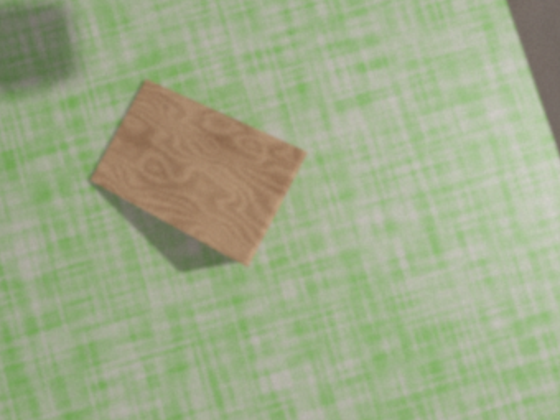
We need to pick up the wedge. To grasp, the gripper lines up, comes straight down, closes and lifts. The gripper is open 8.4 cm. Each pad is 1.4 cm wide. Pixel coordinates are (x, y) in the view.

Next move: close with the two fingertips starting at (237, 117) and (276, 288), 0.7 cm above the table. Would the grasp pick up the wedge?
No
